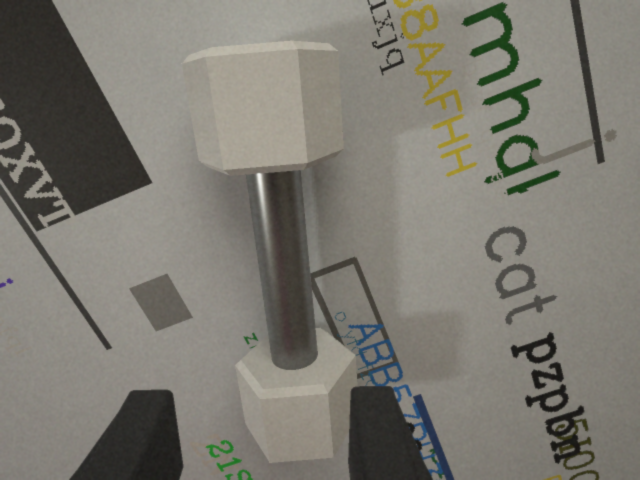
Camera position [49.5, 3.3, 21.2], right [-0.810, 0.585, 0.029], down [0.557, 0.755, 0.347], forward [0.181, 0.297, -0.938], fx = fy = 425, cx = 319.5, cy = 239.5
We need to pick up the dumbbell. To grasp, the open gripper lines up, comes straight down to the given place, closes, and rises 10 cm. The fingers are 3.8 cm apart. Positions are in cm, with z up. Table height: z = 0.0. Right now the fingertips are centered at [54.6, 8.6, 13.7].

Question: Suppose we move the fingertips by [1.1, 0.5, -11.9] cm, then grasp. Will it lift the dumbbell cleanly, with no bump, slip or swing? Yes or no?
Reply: Yes

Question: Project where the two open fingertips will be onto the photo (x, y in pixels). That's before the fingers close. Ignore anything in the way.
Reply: [237, 263] and [314, 262]

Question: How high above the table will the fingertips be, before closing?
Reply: 1.9 cm
